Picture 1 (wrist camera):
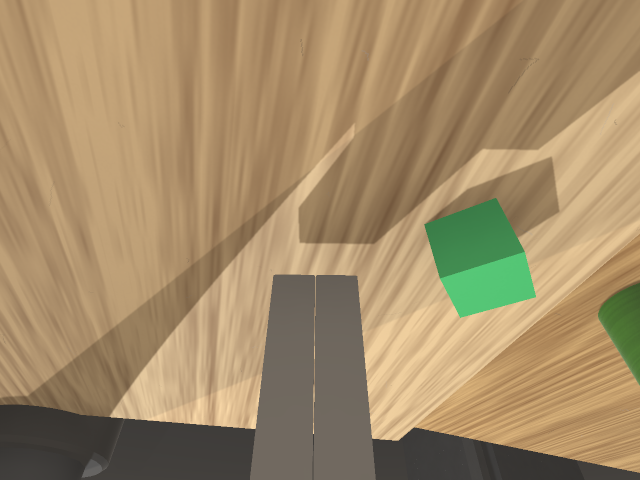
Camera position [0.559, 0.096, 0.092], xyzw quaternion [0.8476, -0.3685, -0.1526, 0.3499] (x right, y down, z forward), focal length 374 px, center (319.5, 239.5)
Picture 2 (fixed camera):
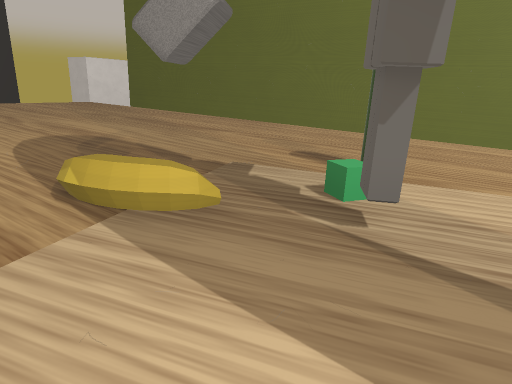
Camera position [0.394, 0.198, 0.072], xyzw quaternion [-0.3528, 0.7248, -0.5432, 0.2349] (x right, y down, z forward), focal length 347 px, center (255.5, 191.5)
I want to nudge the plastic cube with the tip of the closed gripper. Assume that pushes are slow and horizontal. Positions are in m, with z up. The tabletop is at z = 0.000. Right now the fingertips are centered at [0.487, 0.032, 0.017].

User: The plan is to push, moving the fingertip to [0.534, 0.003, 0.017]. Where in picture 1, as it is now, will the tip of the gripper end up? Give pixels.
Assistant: [494, 255]

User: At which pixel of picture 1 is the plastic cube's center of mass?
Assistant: [477, 259]

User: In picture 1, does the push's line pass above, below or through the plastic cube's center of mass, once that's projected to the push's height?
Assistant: Above it

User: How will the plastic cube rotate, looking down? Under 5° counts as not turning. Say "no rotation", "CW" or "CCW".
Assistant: CW

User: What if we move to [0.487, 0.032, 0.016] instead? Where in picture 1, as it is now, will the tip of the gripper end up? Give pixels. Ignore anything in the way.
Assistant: [315, 285]

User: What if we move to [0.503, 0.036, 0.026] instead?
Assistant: [340, 281]
